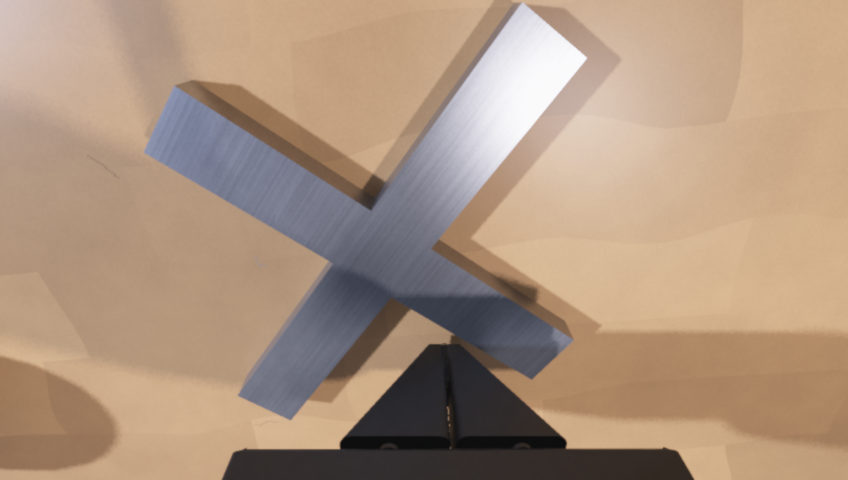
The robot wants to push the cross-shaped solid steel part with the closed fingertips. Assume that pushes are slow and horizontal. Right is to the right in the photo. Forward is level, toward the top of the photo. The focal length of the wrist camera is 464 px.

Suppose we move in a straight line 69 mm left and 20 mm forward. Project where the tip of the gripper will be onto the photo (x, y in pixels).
(249, 311)

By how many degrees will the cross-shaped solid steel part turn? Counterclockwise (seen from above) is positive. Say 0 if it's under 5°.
-29
